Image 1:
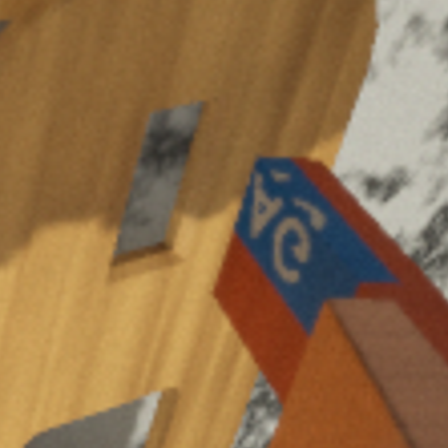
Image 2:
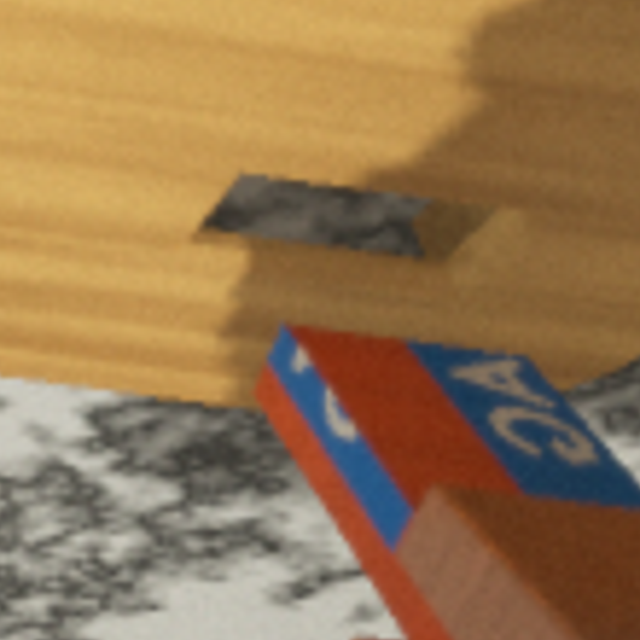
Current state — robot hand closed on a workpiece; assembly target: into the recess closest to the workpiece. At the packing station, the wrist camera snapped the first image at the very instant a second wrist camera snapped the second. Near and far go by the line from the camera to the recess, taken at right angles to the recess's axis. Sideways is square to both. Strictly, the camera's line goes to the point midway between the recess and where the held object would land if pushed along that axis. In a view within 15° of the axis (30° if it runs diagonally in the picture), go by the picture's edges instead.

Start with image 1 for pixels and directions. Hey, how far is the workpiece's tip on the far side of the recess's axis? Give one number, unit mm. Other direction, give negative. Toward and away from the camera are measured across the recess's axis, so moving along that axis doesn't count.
+2
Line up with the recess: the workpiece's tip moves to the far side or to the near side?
Near side
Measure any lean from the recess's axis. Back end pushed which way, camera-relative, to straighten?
Away from the camera.
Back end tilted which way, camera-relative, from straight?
Toward the camera.
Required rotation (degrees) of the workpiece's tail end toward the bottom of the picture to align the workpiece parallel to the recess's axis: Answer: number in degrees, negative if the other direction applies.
-13
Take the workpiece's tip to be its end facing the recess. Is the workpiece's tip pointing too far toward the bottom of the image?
No
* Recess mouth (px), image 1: (169, 191)
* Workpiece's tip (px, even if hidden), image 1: (261, 224)
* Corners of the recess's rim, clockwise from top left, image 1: (156, 119), (226, 103), (180, 256), (114, 275)
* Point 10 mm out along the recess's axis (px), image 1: (253, 259)
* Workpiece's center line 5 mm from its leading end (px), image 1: (289, 262)
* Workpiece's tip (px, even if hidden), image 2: (384, 368)
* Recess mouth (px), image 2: (355, 239)
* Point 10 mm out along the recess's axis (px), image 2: (408, 377)
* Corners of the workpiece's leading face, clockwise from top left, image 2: (284, 326), (509, 355), (480, 410), (260, 381)
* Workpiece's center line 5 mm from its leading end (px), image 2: (425, 423)
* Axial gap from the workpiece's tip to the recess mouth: 8 mm
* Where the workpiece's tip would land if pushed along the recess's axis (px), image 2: (346, 267)
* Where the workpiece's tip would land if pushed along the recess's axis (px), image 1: (197, 175)
